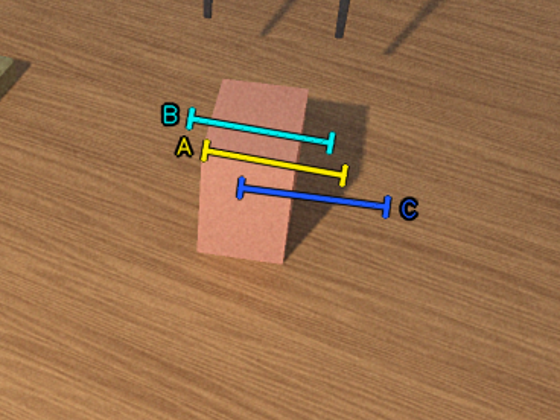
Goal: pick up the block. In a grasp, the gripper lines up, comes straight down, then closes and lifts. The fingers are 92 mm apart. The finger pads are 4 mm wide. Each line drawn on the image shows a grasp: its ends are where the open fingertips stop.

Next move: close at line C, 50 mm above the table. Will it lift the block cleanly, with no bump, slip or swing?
No.
